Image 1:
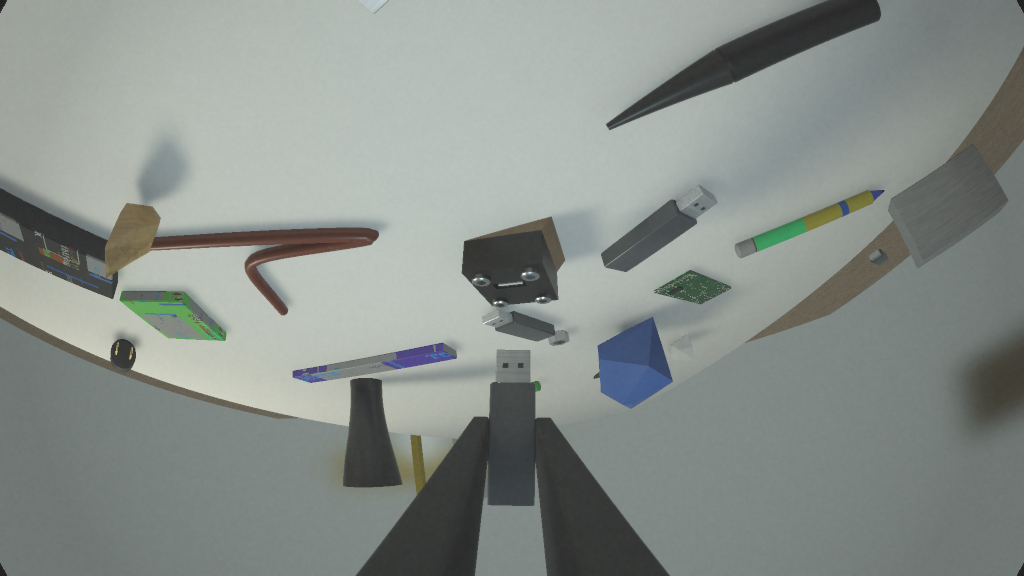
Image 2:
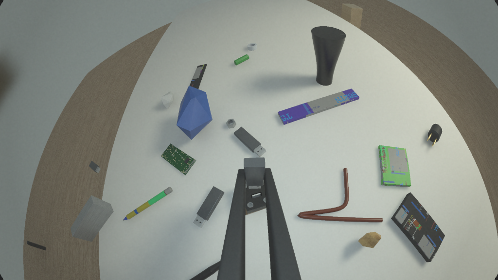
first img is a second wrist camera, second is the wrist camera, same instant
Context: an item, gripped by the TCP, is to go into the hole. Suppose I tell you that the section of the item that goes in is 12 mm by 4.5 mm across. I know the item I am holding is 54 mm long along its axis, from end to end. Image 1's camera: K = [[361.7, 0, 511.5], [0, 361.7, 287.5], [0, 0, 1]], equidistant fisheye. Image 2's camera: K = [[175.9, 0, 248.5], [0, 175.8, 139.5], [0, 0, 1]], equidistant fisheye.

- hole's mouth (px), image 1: (509, 285)
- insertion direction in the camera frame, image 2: [0.05, 0.58, 0.81]
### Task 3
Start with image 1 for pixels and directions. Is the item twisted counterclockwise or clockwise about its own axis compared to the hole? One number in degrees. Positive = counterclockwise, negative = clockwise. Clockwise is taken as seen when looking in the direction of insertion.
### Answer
-16
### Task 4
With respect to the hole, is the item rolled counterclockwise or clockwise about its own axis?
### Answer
clockwise
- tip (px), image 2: (254, 186)
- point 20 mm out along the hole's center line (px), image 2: (256, 189)
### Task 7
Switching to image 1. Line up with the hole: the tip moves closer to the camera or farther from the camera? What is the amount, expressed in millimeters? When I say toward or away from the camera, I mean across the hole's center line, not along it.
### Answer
closer, 1.0 mm
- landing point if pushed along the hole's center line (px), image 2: (255, 194)
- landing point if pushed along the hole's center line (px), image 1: (513, 286)
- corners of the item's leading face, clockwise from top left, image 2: (248, 184), (260, 184), (261, 188), (248, 188)
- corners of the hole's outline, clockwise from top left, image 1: (492, 284), (524, 280), (527, 286), (496, 289)
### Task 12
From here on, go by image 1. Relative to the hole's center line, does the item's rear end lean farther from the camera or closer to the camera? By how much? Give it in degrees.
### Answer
closer, 2°
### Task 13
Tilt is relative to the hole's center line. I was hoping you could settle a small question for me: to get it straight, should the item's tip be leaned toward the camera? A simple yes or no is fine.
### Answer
Yes
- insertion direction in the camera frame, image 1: [0.00, -0.92, 0.40]
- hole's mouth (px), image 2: (256, 195)
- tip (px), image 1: (513, 351)
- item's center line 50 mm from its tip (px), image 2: (254, 164)
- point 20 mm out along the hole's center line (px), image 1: (509, 336)
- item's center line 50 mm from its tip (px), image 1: (511, 493)
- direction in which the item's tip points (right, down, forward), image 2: [0.04, 0.56, 0.83]
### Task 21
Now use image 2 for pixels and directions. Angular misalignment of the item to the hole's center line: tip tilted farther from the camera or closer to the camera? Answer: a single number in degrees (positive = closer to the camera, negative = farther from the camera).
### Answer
-2
